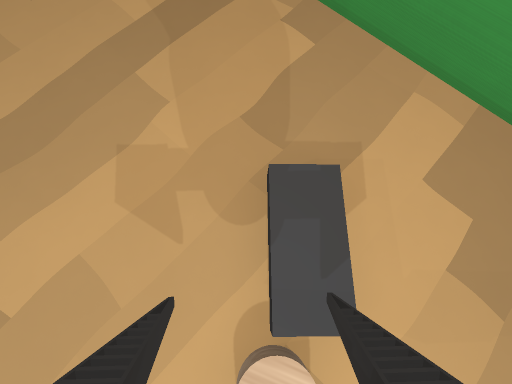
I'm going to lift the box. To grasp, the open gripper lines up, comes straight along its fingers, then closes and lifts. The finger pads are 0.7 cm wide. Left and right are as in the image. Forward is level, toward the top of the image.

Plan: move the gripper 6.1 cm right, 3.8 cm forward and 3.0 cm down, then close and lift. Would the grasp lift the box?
Yes

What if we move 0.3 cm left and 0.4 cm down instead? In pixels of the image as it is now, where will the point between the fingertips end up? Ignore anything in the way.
(246, 298)

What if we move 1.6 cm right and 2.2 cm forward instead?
(274, 265)

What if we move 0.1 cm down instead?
(251, 299)

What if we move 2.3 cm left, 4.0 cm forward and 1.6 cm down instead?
(221, 241)
